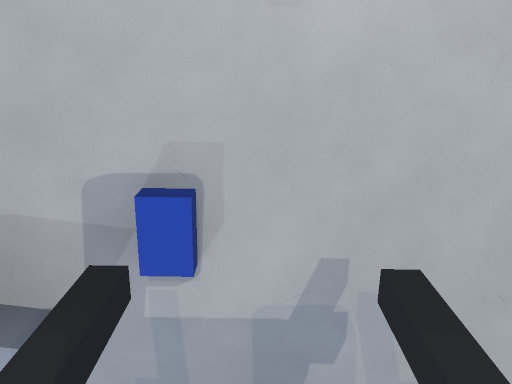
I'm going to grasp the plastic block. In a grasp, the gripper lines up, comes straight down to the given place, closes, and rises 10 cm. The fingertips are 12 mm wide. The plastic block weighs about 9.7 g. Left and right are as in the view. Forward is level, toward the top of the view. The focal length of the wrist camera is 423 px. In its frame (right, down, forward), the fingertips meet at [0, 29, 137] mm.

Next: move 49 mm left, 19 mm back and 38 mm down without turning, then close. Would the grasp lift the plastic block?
No.
